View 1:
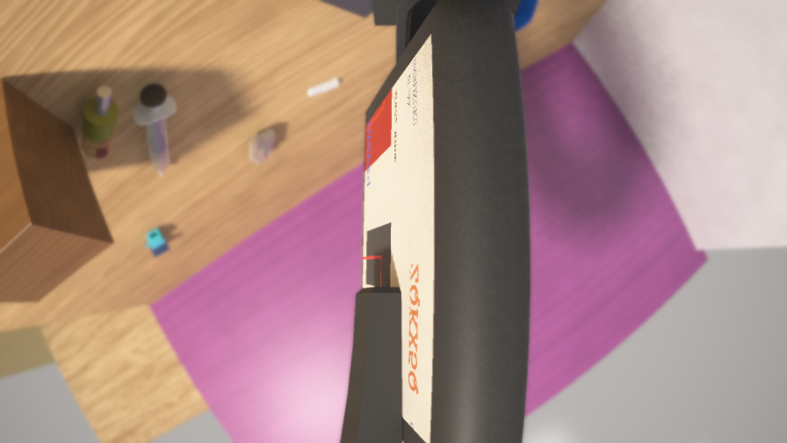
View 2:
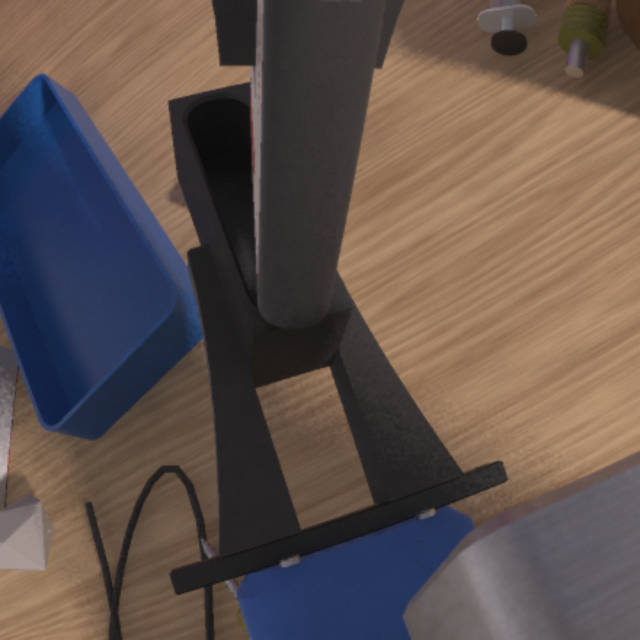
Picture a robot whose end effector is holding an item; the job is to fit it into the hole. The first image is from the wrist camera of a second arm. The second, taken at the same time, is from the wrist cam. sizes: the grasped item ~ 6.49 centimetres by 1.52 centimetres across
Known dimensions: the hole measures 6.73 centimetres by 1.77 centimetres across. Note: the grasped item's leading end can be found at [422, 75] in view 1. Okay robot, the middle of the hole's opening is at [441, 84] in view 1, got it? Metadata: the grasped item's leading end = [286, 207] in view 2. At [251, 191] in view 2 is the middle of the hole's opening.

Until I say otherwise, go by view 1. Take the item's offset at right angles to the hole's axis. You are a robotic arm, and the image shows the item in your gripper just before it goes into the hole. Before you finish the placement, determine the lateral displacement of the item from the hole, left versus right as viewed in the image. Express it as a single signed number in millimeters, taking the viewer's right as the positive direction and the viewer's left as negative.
-5 mm
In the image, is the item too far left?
Yes
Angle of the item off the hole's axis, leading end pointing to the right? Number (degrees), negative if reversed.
1
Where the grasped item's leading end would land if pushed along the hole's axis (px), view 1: [422, 66]
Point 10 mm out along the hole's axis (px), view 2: [252, 165]
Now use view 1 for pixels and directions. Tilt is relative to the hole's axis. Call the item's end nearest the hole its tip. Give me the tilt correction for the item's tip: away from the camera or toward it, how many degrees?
Away from the camera, 4°
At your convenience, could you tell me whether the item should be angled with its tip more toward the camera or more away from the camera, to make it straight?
Away
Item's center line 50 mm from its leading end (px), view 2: [298, 31]
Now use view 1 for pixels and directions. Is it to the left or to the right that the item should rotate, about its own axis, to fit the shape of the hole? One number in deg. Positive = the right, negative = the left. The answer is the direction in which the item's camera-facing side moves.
-17
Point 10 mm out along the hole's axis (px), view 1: [443, 118]
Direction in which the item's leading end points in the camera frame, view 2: [0.02, 0.44, 0.90]
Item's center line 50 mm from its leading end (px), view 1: [422, 294]
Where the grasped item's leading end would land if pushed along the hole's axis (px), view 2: [285, 213]
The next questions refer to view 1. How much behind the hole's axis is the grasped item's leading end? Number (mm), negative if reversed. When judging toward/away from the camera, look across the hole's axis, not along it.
-9
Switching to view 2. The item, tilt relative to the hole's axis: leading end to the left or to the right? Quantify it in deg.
Right, 1°
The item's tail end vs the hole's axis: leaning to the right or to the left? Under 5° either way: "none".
none
